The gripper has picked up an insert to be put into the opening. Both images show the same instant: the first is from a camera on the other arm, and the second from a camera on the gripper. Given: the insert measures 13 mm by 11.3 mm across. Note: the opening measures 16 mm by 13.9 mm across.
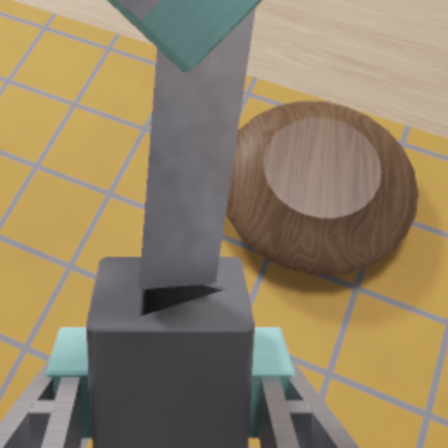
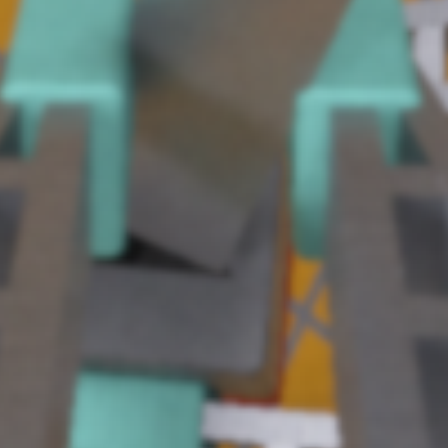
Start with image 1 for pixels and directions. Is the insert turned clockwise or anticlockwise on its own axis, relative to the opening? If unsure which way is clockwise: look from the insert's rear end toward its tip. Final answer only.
Clockwise
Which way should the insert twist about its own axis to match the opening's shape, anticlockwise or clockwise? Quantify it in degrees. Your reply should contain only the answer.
17° anticlockwise
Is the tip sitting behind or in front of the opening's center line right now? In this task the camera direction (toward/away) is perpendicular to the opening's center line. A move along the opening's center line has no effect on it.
In front
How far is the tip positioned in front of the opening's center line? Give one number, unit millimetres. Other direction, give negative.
2.2
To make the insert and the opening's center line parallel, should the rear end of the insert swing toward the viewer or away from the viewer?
Away
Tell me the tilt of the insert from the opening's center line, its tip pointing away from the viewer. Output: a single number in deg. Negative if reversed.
8
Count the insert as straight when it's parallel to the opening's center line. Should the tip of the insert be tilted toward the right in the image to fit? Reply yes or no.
yes
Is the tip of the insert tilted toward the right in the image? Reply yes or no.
no
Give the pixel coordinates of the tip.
[172, 273]
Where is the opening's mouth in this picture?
[170, 288]
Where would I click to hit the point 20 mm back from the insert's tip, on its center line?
[183, 170]
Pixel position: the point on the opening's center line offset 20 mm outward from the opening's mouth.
[170, 181]
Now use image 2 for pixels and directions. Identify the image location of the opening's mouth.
[156, 218]
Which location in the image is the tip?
[175, 210]
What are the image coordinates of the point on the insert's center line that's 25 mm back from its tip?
[196, 142]
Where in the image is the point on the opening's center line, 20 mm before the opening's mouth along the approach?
[136, 183]
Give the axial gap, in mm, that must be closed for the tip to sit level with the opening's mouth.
4.2 mm
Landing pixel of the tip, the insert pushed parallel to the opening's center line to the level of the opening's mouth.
[178, 217]
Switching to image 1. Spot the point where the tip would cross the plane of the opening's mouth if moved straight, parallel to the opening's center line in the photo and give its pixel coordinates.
[172, 295]
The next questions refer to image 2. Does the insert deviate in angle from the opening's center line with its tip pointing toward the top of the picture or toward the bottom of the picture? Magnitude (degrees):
4° down
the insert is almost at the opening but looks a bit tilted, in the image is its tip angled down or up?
its tip is angled down.
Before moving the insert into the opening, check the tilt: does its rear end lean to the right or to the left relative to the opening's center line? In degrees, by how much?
9° right
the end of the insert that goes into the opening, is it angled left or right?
left
